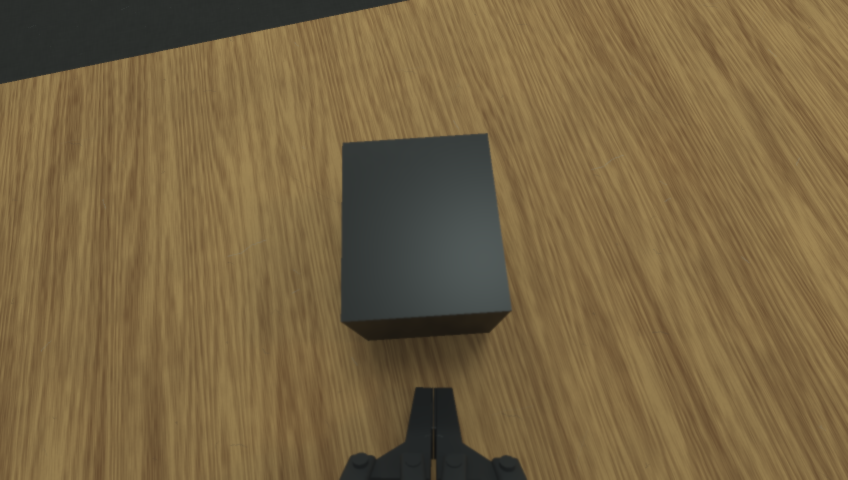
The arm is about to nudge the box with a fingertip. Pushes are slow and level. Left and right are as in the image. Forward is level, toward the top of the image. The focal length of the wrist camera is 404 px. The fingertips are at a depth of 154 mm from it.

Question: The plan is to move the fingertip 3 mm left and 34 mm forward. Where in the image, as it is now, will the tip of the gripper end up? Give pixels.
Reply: (426, 311)

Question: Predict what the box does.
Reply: It slides along with almost no turn.

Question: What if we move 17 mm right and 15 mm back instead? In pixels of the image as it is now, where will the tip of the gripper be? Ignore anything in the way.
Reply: (480, 445)
